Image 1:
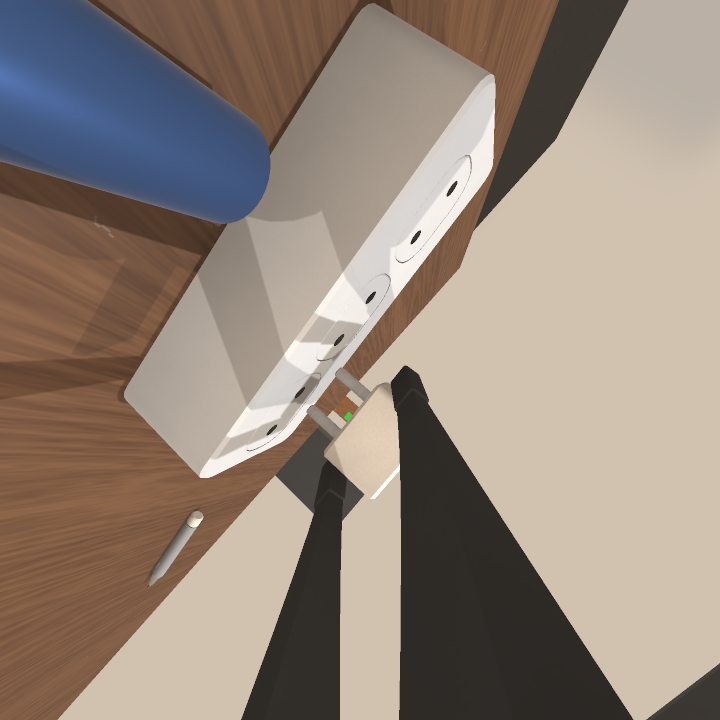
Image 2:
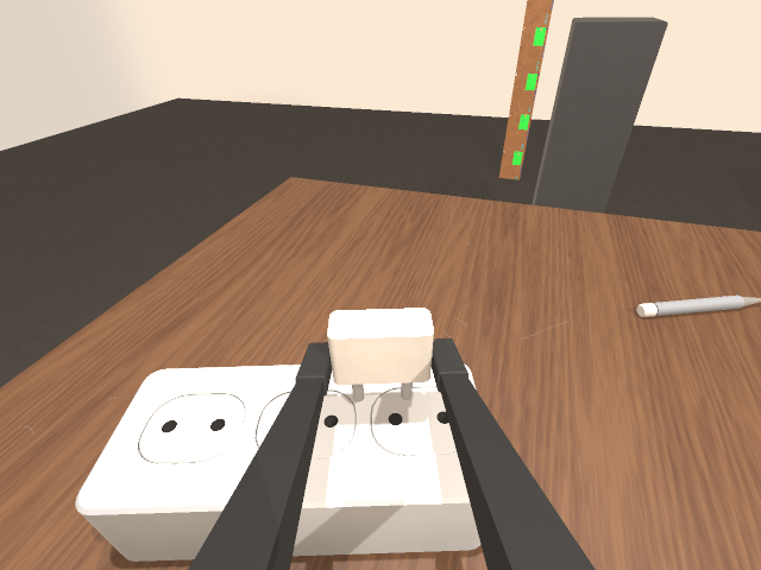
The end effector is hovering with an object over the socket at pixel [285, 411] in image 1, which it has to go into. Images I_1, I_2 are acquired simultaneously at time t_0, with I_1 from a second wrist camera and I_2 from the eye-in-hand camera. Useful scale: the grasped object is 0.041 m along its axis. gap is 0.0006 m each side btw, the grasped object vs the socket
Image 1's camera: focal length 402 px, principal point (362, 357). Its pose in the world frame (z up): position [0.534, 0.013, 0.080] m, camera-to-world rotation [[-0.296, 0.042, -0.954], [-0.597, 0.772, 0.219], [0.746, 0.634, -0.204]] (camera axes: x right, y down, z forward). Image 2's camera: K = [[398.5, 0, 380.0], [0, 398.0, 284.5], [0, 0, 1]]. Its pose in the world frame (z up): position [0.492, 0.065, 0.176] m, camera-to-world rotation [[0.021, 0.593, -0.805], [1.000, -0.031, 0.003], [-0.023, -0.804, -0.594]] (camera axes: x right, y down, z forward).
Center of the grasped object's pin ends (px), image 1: (323, 389)
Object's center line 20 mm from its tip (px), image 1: (362, 424)
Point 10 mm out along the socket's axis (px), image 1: (304, 429)
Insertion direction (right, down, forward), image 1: [-0.75, -0.63, 0.20]
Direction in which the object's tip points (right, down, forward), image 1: [-0.75, -0.63, 0.20]
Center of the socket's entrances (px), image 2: (419, 418)
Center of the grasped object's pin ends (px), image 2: (382, 397)
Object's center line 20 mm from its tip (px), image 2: (381, 363)
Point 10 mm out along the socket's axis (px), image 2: (420, 402)
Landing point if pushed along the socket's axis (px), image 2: (382, 405)
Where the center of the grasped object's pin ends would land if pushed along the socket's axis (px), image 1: (314, 381)

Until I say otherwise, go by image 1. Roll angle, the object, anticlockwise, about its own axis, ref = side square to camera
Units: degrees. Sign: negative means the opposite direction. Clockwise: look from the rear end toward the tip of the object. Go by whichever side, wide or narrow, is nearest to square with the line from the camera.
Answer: +20
